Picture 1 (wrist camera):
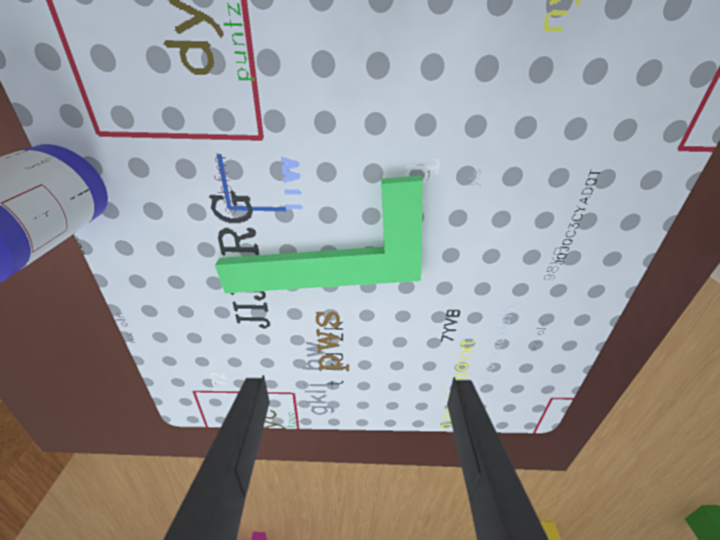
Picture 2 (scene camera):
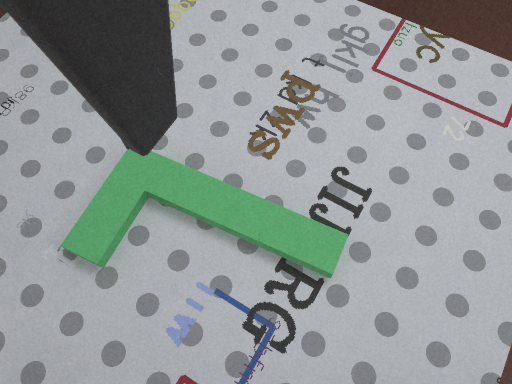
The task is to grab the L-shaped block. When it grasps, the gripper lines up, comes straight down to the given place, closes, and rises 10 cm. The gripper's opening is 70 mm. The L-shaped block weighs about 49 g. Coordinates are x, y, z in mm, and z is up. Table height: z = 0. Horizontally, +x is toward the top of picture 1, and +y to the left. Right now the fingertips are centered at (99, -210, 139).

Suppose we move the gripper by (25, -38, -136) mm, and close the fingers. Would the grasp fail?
No.
